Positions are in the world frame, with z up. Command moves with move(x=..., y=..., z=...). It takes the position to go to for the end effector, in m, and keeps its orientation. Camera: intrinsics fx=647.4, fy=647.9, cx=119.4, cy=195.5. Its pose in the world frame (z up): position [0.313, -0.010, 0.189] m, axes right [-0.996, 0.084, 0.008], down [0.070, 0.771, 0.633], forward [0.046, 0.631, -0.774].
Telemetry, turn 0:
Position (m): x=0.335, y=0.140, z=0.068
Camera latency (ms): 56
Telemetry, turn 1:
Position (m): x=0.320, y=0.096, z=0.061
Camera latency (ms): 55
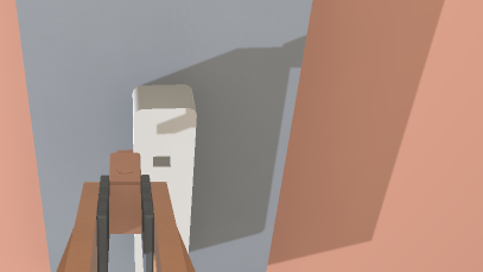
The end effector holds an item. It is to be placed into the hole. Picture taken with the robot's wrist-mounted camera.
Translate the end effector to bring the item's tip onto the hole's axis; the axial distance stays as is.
move(x=0.310, y=0.103, z=0.061)
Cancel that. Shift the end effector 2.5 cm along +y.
move(x=0.320, y=0.121, z=0.061)
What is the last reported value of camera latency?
55 ms
